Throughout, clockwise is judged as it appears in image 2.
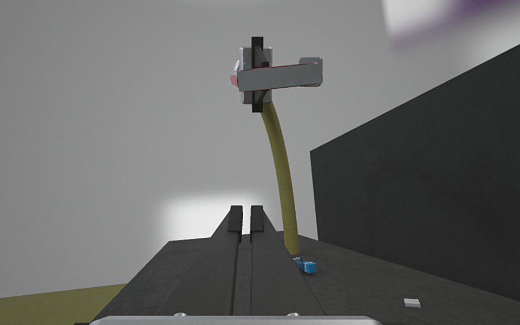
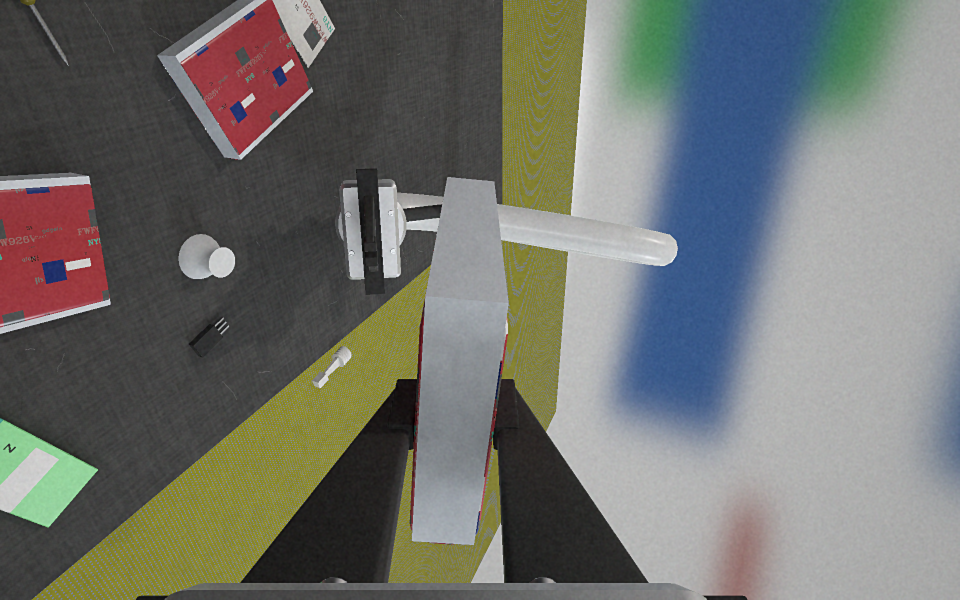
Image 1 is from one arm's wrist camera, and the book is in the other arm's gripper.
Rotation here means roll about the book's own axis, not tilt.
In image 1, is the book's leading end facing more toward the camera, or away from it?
toward
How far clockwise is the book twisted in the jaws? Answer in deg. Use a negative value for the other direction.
5.4
